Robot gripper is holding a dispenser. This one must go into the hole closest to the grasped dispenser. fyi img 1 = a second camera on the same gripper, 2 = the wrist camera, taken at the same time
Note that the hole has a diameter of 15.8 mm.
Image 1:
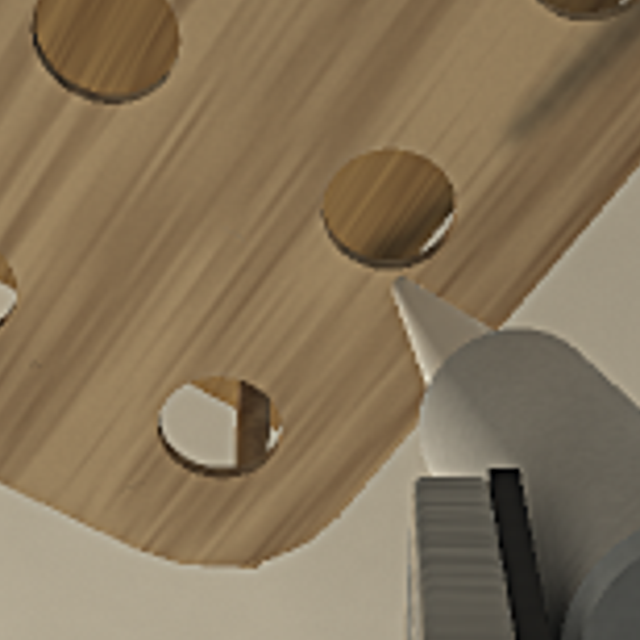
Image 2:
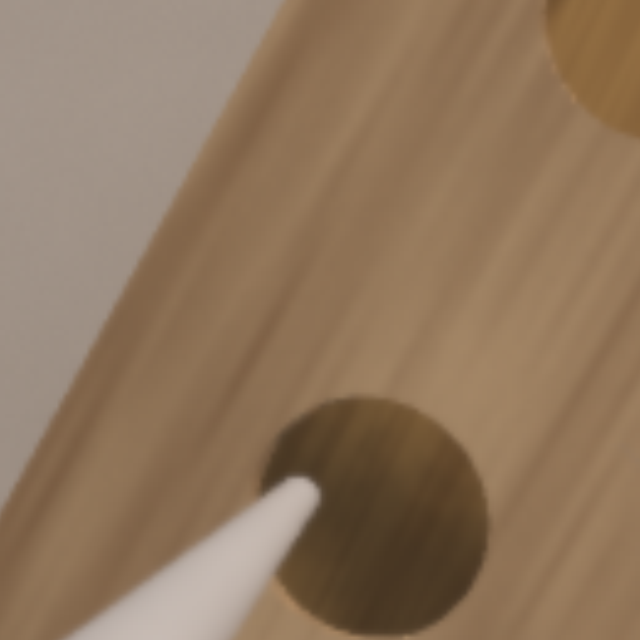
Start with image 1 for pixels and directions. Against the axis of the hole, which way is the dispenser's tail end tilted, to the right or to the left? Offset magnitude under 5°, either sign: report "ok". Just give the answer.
right
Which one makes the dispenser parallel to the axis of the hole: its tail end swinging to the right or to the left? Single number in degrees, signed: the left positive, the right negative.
9
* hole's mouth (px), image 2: [368, 520]
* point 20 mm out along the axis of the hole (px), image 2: [288, 533]
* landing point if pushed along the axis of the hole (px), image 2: [352, 488]
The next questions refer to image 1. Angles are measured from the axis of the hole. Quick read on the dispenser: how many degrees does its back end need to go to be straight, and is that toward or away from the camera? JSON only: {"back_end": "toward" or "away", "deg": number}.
{"back_end": "away", "deg": 18}
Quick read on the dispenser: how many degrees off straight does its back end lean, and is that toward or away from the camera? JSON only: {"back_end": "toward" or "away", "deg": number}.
{"back_end": "toward", "deg": 18}
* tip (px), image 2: [300, 494]
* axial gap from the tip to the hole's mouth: 13.3 mm
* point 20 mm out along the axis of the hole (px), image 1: [396, 302]
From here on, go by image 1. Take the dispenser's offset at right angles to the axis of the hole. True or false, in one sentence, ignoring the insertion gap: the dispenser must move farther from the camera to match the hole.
False, it must not move farther from the camera.
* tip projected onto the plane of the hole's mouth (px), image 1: [397, 226]
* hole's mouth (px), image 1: [389, 211]
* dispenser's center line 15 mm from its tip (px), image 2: [209, 591]
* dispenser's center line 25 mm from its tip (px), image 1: [445, 340]
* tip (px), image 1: [401, 286]
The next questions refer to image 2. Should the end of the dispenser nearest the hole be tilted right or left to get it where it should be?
left
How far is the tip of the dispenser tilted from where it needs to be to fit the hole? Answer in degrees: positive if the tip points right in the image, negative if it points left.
+7°
